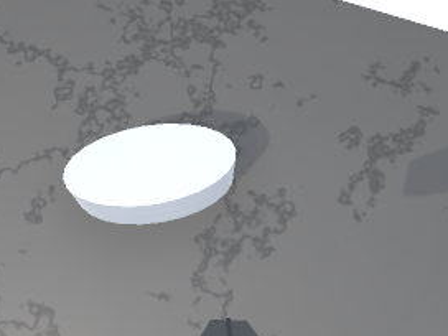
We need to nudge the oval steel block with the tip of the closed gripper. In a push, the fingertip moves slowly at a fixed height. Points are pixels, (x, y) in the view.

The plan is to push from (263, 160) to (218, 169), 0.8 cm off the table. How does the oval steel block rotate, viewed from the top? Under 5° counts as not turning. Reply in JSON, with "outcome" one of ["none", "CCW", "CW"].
{"outcome": "none"}

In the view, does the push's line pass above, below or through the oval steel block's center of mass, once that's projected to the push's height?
Through it

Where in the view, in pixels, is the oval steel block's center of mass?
(153, 175)
